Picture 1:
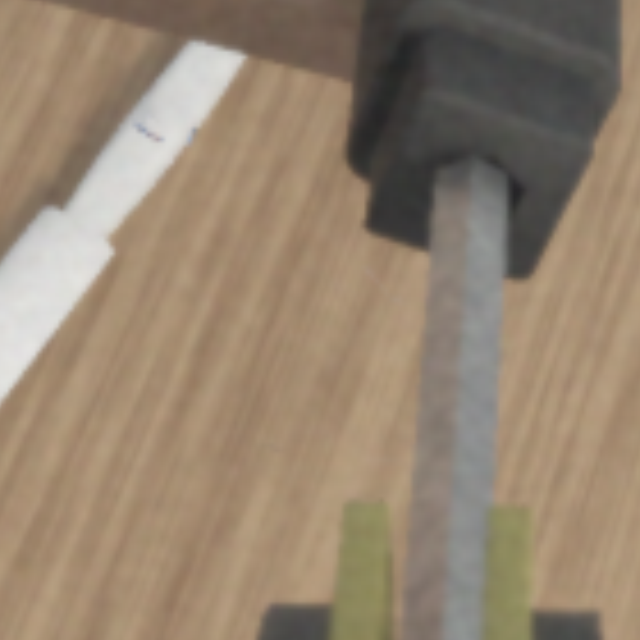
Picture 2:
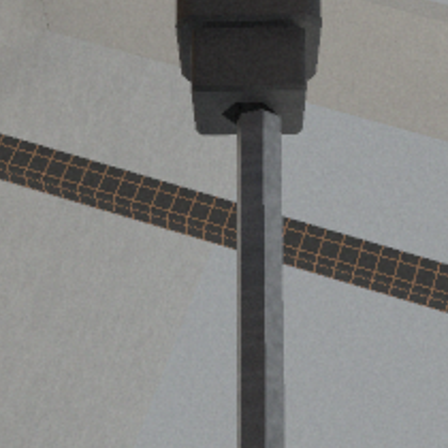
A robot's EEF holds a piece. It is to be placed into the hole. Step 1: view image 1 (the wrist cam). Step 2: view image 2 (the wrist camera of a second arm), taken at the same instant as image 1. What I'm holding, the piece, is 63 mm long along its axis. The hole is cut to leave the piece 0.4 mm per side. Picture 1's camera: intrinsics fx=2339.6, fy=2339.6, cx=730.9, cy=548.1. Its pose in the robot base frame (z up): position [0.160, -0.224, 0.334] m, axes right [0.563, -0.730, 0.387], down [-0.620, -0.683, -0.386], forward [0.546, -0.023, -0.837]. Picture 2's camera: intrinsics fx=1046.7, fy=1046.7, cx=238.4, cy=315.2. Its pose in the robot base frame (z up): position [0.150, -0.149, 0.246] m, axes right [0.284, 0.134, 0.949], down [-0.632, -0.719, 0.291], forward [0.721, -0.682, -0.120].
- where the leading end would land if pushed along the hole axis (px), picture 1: [472, 177]

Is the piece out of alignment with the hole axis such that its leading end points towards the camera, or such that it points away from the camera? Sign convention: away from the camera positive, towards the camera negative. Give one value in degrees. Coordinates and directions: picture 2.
0
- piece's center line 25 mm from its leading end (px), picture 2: [260, 378]
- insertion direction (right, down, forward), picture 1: [-0.04, -0.72, 0.69]
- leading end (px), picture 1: [472, 186]
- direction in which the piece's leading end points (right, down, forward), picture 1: [-0.04, -0.72, 0.69]
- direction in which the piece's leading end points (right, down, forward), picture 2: [0.00, -0.96, 0.27]
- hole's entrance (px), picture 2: [248, 113]

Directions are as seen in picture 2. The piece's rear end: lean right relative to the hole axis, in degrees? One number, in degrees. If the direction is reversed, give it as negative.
0
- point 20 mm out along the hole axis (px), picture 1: [462, 449]

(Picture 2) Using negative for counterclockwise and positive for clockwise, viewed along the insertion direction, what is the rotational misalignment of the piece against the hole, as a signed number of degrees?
-19°
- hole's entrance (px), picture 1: [477, 193]
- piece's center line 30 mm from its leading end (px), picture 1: [446, 599]
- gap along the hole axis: 0.7 mm
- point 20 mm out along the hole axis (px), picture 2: [249, 316]

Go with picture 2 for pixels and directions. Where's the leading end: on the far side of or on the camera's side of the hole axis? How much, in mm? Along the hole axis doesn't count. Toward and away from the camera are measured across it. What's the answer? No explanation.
camera's side, 0.6 mm

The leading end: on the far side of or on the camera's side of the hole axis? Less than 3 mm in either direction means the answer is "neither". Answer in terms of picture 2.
neither
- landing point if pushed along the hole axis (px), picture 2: [258, 110]
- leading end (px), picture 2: [258, 117]
